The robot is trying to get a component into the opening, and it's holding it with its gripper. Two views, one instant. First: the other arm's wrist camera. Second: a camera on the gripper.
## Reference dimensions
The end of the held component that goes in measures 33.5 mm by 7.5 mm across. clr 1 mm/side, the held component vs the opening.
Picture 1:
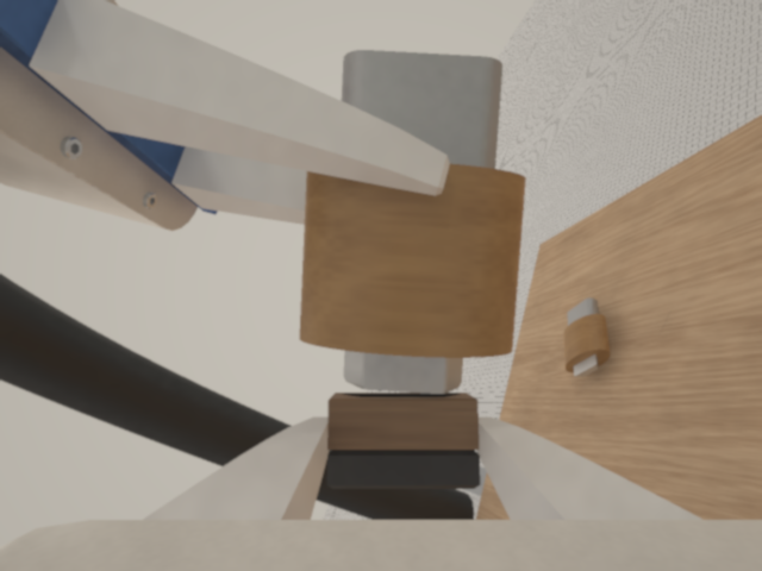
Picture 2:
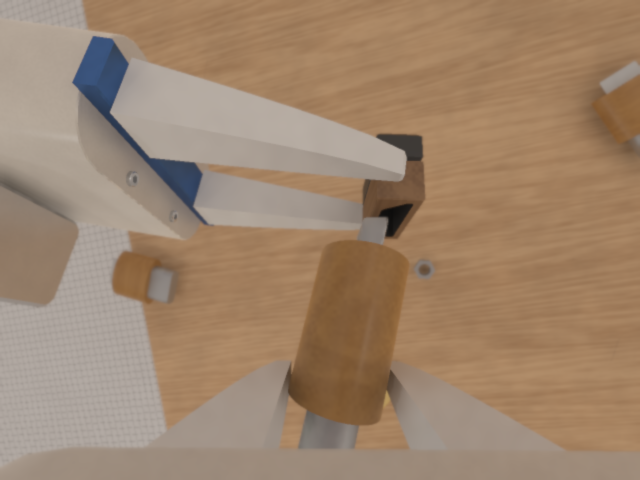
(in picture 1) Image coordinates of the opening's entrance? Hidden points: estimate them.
[401, 395]

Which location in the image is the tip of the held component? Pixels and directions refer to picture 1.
[402, 387]

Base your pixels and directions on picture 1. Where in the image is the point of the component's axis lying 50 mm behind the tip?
[413, 204]

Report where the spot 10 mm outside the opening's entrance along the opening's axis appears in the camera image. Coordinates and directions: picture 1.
[401, 360]

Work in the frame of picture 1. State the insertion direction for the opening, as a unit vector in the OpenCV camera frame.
[0.00, 0.99, -0.13]

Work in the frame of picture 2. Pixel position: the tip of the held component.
[370, 228]

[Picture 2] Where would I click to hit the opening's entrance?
[389, 222]

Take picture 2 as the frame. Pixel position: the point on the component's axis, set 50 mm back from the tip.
[339, 372]

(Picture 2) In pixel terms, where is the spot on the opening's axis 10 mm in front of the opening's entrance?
[389, 248]

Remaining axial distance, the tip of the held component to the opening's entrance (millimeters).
2.8 mm

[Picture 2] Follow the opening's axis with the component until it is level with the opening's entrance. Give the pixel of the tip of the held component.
[370, 221]

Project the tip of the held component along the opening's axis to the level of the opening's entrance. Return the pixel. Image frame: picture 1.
[402, 398]

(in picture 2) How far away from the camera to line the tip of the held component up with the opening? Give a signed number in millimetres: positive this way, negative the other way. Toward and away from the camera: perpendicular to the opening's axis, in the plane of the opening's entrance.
1.1

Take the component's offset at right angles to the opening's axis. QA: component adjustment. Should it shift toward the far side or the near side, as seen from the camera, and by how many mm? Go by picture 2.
Far side, 1.1 mm

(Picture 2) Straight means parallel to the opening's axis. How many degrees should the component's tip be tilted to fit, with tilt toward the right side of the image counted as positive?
-12°

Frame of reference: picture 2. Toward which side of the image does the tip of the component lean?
Right

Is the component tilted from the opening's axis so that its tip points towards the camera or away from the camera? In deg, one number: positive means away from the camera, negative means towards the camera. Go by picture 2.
-1

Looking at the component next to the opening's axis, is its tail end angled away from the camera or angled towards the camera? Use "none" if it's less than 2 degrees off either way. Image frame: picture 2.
none

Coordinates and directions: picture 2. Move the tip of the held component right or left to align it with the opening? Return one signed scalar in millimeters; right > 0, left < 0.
6.6
